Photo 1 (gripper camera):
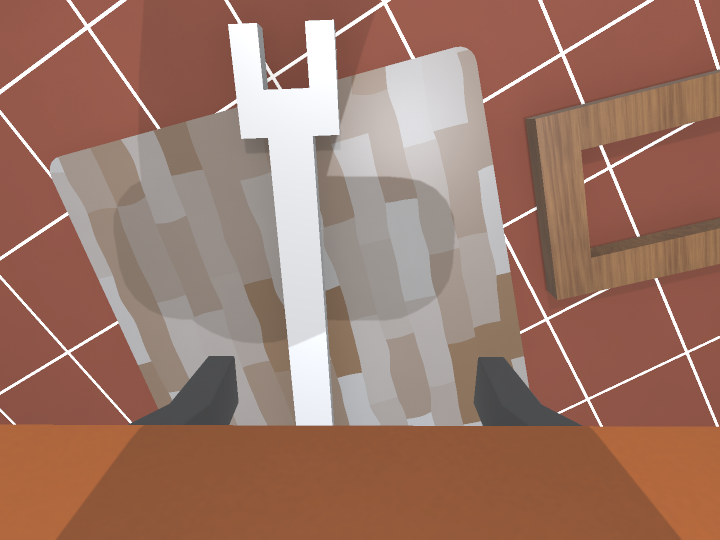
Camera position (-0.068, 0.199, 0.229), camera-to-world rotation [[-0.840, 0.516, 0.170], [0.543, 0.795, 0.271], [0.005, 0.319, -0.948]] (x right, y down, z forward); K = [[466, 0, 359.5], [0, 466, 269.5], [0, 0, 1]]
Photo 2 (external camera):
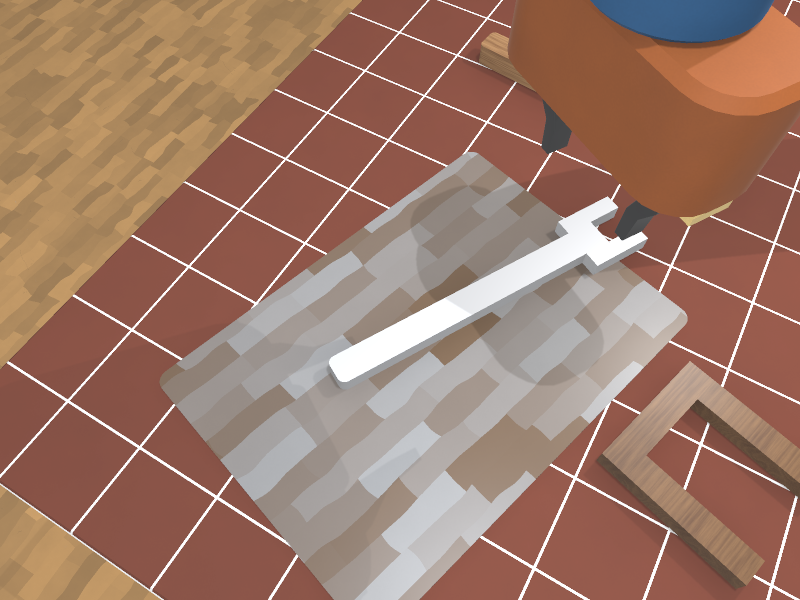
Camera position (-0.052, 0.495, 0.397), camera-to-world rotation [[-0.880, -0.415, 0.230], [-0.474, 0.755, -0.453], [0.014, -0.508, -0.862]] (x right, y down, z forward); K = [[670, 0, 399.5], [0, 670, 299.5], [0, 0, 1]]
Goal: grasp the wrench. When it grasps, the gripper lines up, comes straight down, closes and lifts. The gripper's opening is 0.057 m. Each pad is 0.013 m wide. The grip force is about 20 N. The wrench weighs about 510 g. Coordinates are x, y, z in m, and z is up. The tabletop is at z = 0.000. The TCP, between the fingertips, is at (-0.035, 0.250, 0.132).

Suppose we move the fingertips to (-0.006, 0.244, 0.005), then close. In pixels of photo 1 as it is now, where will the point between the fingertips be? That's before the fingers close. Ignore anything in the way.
(302, 262)

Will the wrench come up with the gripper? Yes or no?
Yes
